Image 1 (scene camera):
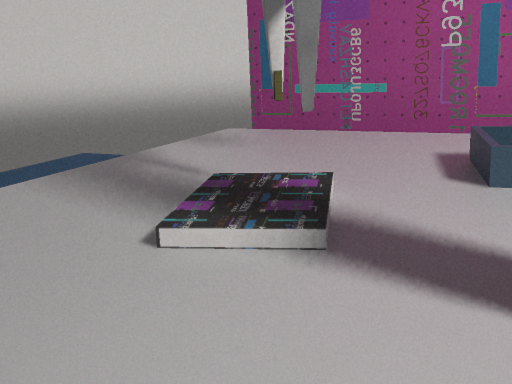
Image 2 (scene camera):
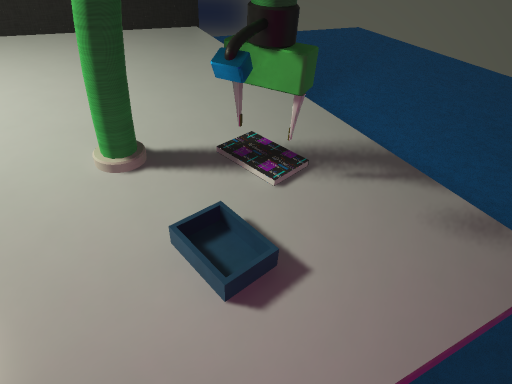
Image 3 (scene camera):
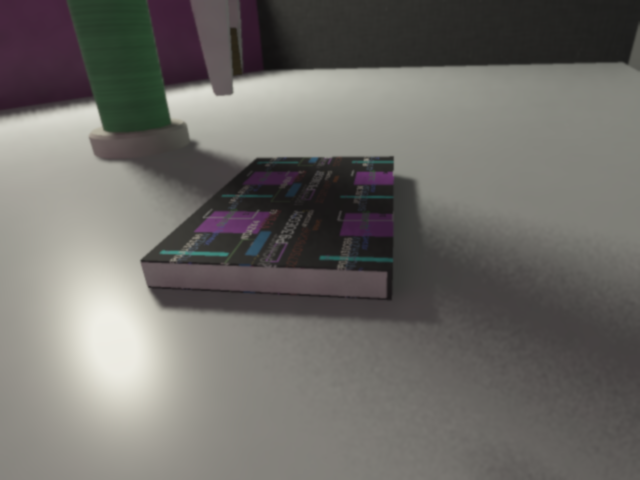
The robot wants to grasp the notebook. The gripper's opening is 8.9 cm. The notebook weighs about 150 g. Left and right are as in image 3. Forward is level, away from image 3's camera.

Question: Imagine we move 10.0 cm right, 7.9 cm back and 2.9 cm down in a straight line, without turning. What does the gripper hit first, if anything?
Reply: Nothing
